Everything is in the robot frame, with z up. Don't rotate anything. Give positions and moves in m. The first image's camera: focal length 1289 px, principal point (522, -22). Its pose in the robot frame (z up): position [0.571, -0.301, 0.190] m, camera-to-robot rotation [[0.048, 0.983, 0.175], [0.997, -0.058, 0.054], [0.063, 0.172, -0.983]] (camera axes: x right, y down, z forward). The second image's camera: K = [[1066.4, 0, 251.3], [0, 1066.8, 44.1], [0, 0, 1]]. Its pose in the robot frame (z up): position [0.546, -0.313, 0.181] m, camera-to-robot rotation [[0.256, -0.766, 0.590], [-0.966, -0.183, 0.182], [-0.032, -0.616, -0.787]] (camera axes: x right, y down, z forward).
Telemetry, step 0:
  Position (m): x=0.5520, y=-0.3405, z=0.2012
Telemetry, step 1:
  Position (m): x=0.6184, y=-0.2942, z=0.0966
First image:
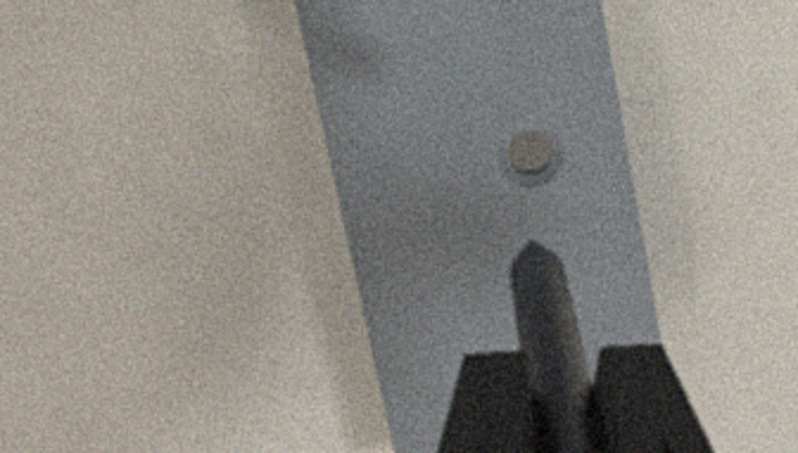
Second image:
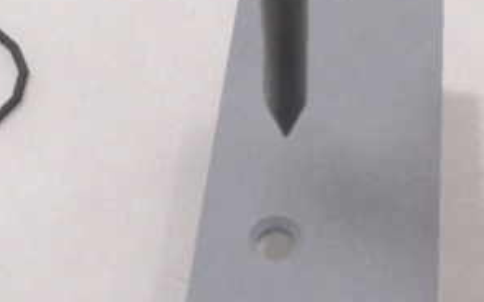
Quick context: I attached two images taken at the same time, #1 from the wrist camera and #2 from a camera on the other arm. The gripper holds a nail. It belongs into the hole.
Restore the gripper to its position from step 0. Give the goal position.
x=0.5520, y=-0.3405, z=0.2012
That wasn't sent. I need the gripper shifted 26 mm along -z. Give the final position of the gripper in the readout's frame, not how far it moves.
x=0.6184, y=-0.2942, z=0.0706
